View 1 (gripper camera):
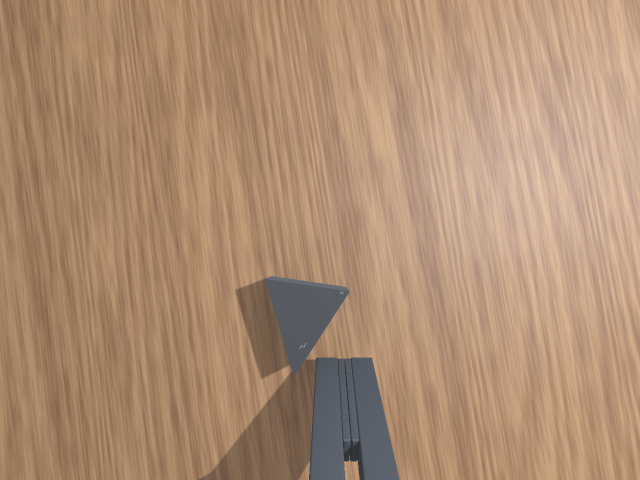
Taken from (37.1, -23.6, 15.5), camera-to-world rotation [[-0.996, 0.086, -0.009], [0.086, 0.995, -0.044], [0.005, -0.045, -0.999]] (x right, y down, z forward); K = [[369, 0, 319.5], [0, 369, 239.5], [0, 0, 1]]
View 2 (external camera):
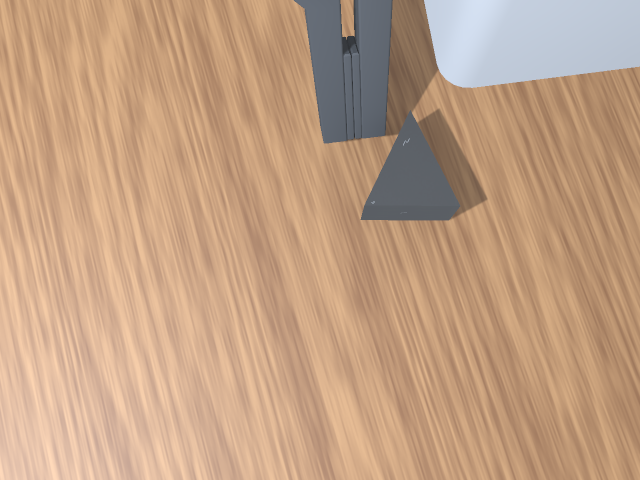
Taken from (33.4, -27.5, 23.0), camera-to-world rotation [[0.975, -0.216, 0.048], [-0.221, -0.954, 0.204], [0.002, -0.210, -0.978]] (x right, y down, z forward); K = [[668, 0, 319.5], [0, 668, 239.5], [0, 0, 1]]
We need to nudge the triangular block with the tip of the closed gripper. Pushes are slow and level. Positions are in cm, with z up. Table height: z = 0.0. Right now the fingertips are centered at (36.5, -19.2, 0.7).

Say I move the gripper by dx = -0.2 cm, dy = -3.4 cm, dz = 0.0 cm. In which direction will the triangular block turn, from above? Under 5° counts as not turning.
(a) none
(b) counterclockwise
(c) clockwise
b
